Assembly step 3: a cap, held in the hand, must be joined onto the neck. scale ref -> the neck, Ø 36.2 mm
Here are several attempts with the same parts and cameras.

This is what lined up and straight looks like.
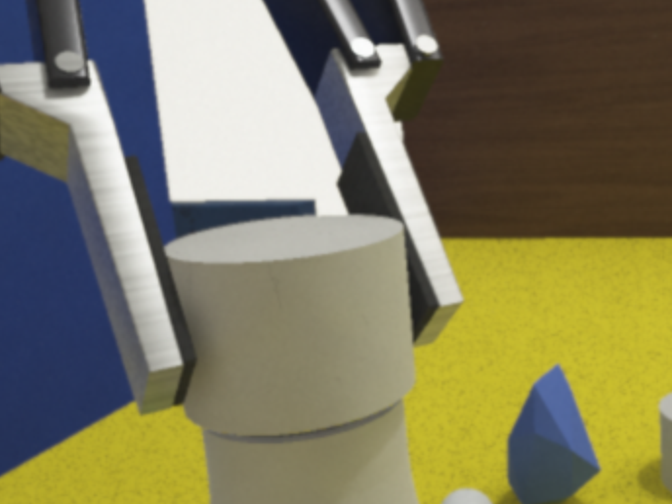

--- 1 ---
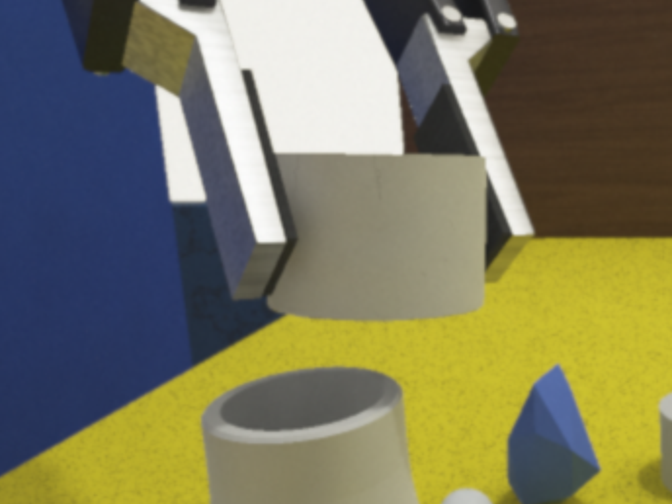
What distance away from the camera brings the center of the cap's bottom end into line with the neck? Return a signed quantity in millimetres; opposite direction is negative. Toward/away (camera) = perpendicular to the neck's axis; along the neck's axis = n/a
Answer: -9.6

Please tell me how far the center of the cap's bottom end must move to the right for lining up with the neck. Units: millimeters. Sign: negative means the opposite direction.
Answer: -15.4

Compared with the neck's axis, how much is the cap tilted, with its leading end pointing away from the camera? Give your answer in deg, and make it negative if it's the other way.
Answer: -6
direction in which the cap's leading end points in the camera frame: [-0.02, 1.00, 0.06]

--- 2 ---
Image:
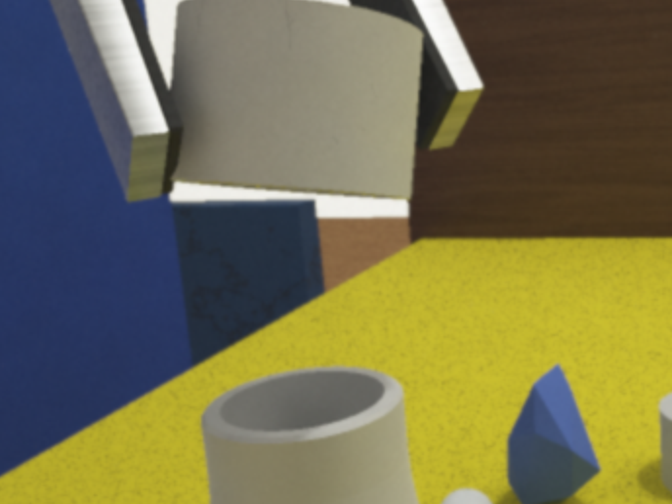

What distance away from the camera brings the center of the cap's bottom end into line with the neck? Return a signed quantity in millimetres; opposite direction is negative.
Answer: 3.7

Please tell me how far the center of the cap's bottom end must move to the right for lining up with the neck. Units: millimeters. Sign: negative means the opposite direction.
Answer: -1.5

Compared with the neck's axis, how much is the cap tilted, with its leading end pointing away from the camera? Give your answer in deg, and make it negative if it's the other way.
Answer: -8
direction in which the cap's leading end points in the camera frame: [-0.07, 1.00, -0.01]

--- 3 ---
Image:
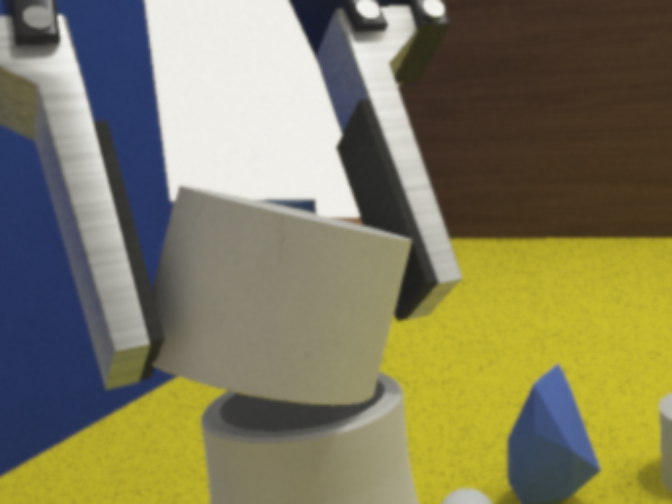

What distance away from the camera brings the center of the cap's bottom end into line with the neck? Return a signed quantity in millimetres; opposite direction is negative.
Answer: 2.5

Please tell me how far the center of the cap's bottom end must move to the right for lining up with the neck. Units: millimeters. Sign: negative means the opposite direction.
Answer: 7.2

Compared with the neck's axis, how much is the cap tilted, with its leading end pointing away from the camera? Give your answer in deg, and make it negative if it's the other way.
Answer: -6
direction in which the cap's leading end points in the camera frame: [-0.24, 0.97, -0.02]

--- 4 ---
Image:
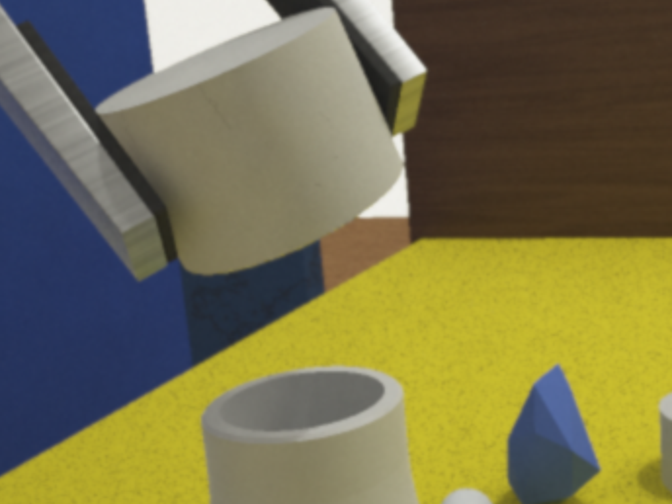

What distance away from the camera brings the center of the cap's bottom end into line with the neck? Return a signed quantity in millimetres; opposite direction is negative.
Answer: 2.3

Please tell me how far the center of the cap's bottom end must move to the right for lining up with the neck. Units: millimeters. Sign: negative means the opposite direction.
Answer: -1.9

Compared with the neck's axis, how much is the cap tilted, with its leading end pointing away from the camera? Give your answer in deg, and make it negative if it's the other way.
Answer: 8
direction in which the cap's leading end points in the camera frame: [0.34, 0.86, 0.38]

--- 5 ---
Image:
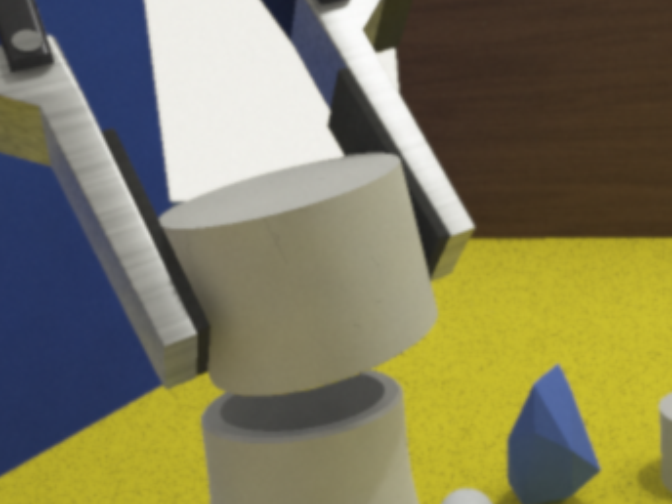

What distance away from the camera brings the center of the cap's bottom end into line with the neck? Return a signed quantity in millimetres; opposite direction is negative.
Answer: 2.8

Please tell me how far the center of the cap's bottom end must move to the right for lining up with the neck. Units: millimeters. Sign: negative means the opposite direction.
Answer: -5.0

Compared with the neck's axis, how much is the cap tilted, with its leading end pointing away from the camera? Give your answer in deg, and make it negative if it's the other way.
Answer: 3
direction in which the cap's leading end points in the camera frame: [0.20, 0.94, 0.26]

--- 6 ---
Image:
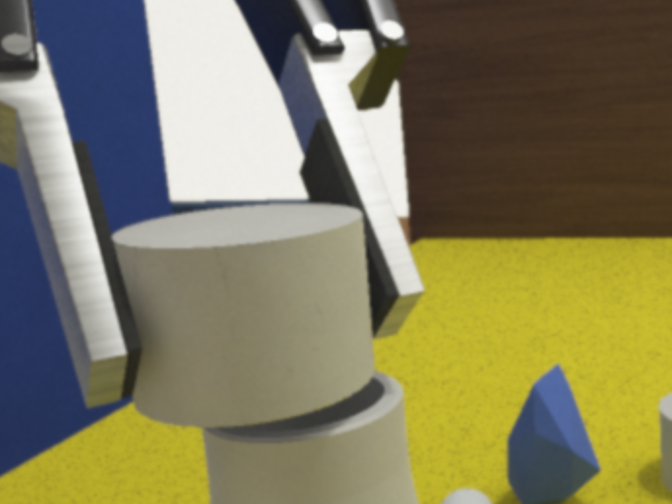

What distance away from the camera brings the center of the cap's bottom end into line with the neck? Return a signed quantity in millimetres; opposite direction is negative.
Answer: 2.0

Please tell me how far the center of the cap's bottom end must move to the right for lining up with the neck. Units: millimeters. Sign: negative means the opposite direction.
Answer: 7.6

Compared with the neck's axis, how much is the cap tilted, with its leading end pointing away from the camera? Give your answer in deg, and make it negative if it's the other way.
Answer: 0
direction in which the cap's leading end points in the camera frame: [0.05, 0.98, 0.17]

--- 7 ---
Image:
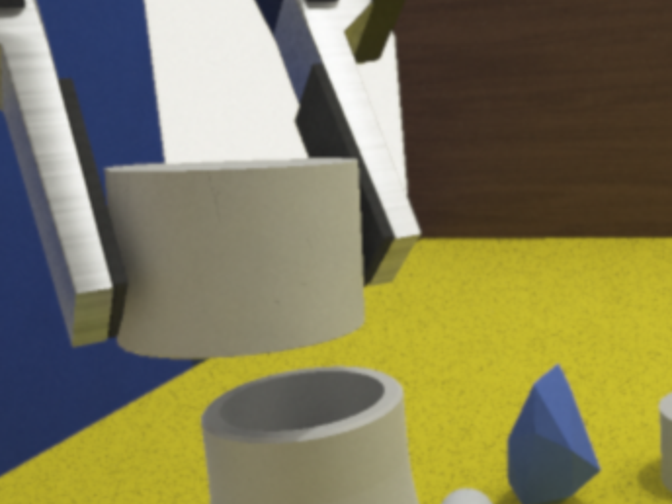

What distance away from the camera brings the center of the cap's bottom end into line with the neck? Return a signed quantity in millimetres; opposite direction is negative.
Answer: 2.8

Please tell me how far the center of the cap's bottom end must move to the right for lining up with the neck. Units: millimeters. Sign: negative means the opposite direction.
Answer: 8.7

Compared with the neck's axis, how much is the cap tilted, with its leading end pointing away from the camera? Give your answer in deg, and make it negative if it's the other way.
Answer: -4
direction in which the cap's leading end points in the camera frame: [0.03, 0.99, 0.10]
